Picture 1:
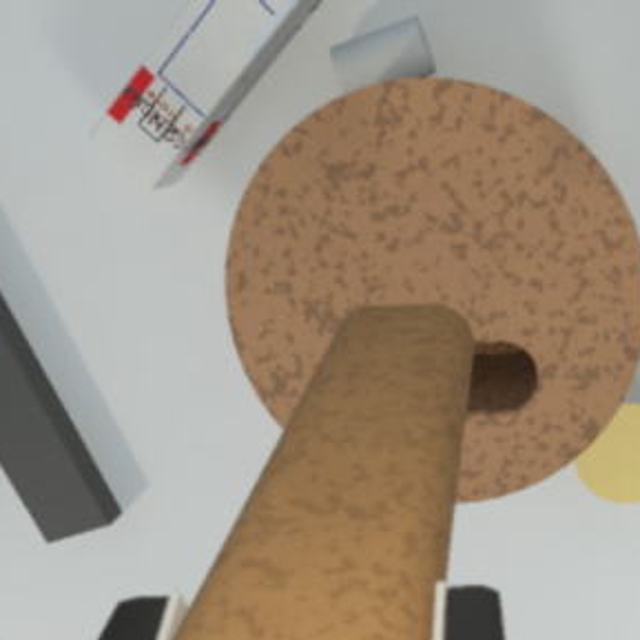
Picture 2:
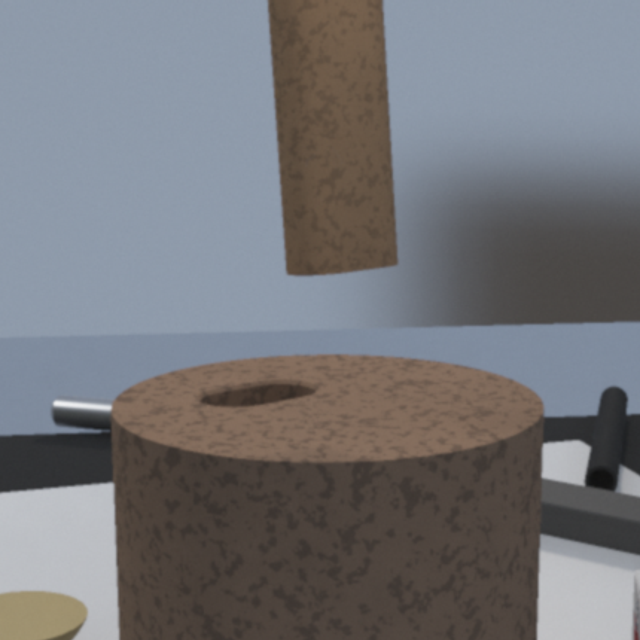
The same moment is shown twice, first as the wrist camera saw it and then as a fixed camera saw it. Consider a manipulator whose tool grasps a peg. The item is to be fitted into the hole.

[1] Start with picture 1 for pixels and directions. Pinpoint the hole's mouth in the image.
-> [477, 378]
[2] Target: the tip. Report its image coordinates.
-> [405, 343]
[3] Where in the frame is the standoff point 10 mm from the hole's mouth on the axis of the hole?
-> [475, 389]
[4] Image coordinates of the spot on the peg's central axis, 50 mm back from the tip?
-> [376, 437]
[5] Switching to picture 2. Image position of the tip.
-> [342, 269]
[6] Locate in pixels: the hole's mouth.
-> [258, 392]
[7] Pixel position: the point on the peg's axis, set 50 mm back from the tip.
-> [330, 67]
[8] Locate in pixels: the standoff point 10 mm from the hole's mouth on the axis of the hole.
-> [257, 355]
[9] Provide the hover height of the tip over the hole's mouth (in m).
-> 0.0335 m
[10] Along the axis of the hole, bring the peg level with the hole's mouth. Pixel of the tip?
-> [343, 397]
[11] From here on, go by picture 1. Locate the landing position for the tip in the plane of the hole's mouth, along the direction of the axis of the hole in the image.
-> [420, 312]
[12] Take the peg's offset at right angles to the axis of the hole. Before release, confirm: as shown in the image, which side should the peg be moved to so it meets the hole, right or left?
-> Right
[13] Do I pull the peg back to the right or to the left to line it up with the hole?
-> right
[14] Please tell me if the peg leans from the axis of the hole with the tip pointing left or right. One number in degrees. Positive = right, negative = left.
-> 0
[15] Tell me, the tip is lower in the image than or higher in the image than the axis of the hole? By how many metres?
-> higher, 0.0178 m
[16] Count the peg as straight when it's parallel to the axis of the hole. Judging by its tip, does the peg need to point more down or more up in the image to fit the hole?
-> down
